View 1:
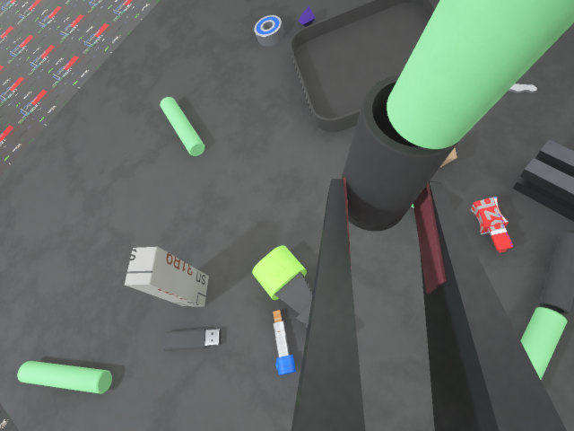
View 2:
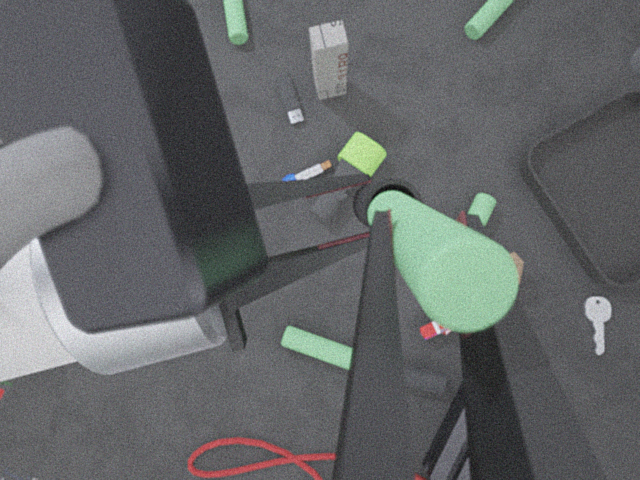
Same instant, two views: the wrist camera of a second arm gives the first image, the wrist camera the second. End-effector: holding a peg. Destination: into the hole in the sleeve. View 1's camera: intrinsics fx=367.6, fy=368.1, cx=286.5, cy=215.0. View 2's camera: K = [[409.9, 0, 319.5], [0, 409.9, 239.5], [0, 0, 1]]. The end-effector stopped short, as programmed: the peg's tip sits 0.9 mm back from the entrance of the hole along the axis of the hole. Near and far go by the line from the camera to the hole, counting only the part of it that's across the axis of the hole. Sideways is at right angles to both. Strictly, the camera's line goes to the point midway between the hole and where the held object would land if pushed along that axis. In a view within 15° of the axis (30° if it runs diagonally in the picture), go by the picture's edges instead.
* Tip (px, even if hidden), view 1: (425, 115)
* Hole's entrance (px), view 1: (414, 112)
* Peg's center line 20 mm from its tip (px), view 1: (479, 41)
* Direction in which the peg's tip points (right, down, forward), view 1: [-0.09, 0.35, 0.93]
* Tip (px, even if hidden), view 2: (391, 214)
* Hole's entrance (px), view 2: (393, 208)
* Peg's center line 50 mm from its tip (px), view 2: (422, 243)
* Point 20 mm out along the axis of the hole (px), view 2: (405, 210)
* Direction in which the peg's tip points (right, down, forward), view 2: [0.01, -0.21, 0.98]
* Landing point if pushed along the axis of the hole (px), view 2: (390, 214)
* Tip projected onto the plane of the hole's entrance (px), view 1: (424, 118)
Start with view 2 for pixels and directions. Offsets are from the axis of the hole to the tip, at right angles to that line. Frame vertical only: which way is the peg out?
Toward the bottom
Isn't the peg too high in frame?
No
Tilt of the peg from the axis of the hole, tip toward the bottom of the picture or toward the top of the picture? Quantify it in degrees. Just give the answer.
Up, 5.4°
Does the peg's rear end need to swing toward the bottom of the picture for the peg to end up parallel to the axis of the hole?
No
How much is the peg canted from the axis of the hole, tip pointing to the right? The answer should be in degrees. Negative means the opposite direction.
1.5
